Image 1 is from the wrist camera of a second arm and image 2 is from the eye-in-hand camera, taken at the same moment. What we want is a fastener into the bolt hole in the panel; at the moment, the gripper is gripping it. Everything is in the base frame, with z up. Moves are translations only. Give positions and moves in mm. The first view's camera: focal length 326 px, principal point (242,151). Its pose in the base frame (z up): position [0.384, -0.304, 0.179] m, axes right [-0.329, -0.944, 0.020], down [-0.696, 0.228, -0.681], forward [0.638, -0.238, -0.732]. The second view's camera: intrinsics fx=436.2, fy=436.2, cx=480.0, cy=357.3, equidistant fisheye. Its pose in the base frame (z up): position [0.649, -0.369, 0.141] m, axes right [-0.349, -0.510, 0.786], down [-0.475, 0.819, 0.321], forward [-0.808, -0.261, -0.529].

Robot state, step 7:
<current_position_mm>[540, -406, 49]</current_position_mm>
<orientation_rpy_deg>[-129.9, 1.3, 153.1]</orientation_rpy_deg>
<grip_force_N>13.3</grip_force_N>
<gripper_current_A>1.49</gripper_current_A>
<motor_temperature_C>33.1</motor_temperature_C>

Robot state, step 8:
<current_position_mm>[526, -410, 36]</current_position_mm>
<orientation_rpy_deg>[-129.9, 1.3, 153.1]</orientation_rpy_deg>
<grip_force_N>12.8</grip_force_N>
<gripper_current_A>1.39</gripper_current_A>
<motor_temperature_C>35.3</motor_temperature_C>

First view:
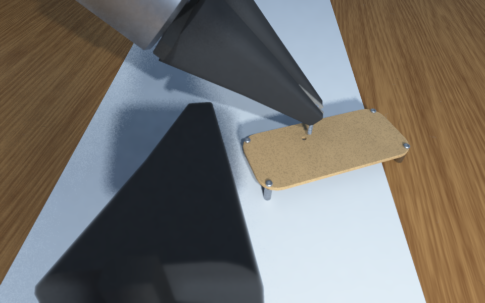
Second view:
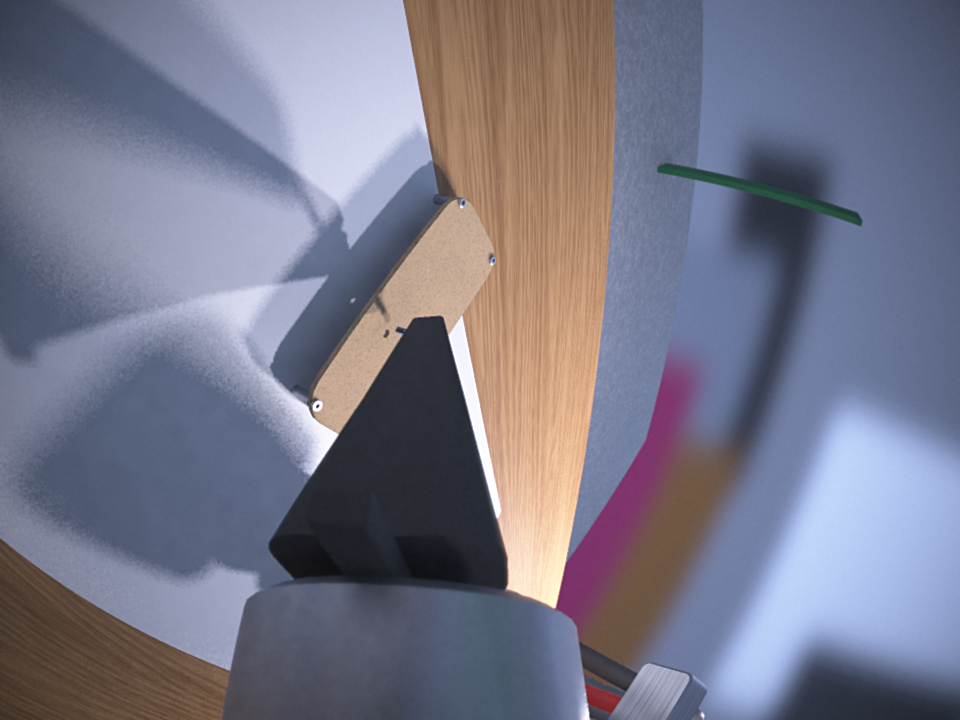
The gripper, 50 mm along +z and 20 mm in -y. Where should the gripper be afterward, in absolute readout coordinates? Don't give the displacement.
[526, -430, 86]

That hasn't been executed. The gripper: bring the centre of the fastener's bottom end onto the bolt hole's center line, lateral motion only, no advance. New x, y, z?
[526, -407, 36]
